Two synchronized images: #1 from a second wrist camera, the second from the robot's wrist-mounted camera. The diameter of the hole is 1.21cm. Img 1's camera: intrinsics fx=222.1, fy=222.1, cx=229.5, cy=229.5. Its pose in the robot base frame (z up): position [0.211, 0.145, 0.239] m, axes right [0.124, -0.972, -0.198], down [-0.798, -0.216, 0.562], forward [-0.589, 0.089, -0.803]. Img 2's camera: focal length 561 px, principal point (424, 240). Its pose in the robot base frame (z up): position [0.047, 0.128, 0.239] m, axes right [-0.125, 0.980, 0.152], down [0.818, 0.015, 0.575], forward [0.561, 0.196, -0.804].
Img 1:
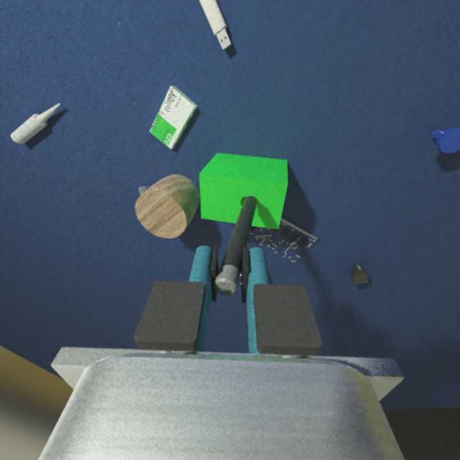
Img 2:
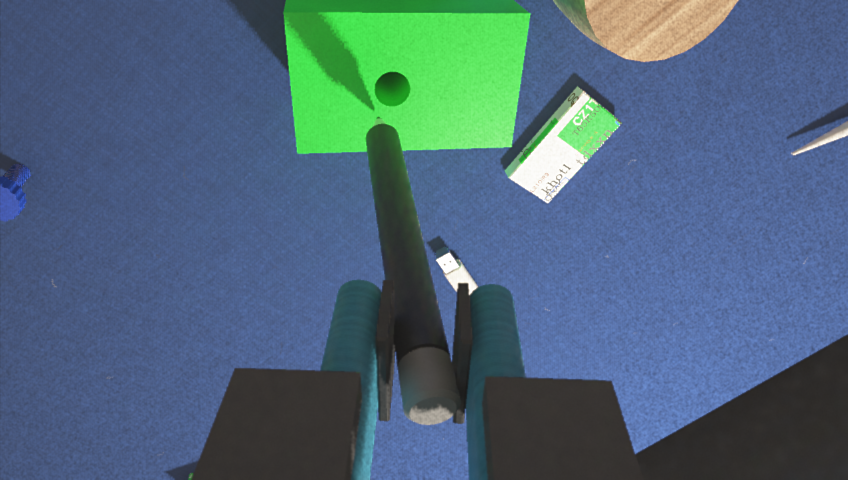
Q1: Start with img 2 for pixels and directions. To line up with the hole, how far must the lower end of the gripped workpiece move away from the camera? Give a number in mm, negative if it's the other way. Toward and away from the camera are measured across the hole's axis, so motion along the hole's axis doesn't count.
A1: -7.6
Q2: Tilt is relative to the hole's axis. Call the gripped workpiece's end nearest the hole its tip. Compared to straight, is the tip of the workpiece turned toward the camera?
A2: Yes
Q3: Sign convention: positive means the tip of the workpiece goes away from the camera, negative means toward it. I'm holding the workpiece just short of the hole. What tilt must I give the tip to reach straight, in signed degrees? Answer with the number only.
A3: 4.3
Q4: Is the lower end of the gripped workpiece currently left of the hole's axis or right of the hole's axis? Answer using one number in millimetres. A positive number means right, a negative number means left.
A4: -6.9
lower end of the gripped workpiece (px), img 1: (252, 195)
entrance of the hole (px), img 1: (246, 202)
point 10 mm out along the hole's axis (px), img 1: (245, 207)
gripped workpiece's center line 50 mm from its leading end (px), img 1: (244, 221)
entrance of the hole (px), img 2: (392, 89)
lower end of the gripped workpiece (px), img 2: (378, 117)
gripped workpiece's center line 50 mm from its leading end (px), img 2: (394, 204)
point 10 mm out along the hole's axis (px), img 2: (395, 100)
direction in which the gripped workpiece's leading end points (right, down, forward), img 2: [-0.15, -0.64, 0.76]
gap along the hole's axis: 2.1 mm
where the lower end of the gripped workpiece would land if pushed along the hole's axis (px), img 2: (377, 115)
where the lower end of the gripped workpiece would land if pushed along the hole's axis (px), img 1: (252, 194)
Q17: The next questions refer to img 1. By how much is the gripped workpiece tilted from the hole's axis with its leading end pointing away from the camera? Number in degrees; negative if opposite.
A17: 4.4
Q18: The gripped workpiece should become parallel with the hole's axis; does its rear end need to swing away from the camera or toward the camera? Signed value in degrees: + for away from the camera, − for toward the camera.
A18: 4.4
